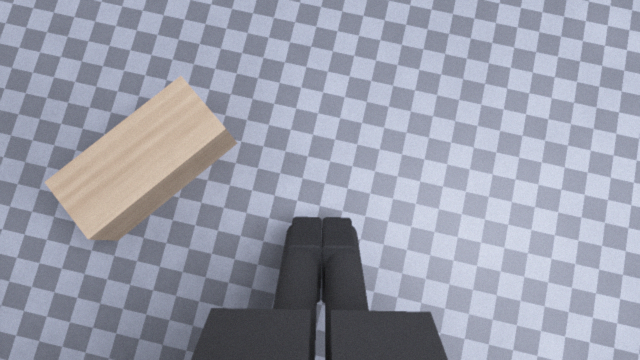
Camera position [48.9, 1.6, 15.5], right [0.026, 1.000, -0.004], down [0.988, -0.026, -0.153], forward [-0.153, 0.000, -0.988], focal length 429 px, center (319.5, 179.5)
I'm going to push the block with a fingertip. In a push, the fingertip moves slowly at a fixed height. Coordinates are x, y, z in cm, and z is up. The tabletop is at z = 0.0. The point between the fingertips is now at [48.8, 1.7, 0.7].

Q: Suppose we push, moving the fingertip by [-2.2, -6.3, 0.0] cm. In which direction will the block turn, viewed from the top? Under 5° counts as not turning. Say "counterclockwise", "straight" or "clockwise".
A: clockwise

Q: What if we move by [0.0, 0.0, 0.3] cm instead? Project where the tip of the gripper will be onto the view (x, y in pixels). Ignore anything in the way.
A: [321, 243]

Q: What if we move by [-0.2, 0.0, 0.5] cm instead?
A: [321, 236]
